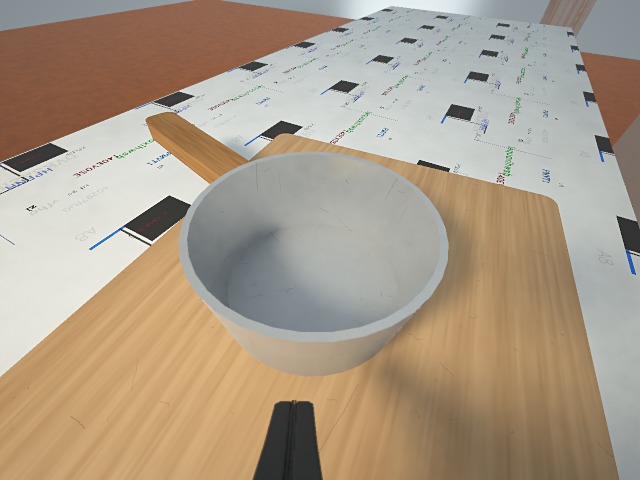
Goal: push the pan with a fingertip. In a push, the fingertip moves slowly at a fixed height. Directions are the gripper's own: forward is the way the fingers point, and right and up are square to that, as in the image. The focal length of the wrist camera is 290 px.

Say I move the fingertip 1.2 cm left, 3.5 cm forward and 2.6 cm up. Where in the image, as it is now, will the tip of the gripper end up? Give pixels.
(268, 287)

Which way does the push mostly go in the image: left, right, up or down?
up

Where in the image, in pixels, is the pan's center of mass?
(304, 254)

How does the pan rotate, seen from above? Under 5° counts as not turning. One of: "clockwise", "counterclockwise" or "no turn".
clockwise
